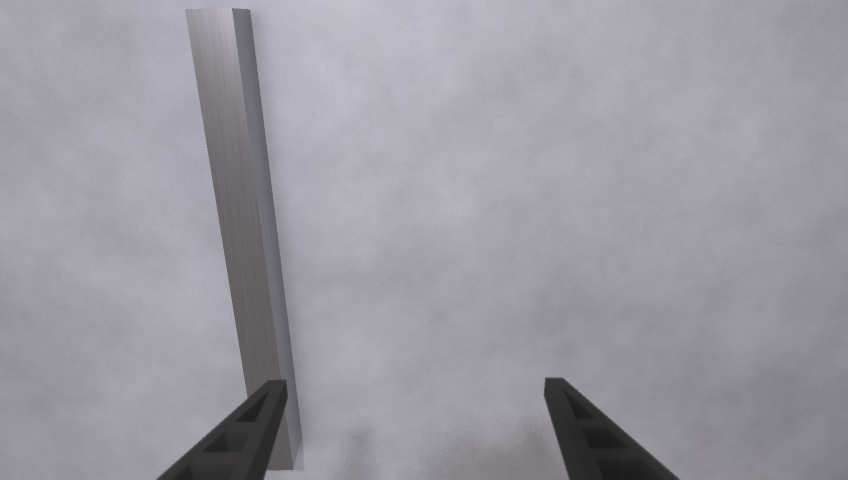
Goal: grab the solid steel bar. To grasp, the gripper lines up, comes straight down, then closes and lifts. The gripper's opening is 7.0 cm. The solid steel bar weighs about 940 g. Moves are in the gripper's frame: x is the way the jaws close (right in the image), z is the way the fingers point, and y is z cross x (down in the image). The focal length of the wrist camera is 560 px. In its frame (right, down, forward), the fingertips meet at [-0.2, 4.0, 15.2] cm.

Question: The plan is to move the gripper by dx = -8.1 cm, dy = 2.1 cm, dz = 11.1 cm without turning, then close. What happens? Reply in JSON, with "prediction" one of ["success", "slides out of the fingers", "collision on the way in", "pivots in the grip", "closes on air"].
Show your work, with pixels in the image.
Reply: Open fingertips: [168, 281] and [318, 280]
Their height above the table: 3.3 cm
Way in: clear.
Between the pads: nothing. They close 0.6 cm short of it.
Answer: {"prediction": "closes on air"}
